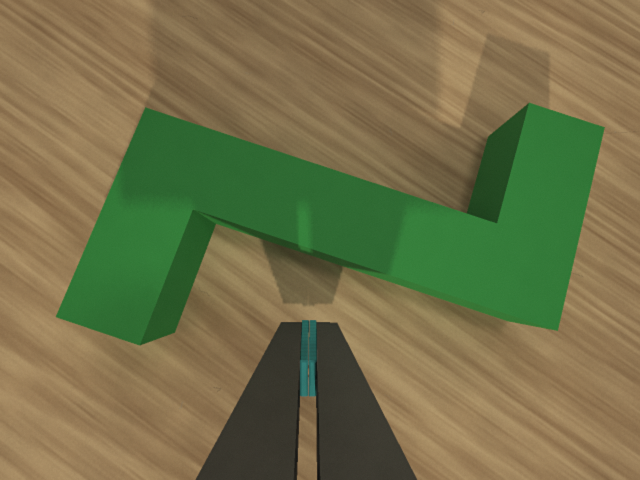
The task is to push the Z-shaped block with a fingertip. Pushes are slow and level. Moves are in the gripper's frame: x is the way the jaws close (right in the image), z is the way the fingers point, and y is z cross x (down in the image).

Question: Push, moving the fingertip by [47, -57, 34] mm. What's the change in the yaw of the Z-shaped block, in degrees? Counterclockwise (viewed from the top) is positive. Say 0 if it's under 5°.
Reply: 23

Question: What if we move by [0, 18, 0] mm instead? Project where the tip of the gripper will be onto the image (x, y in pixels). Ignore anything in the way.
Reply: [308, 374]

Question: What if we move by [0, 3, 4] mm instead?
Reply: [308, 335]

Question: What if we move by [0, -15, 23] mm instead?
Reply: [310, 267]
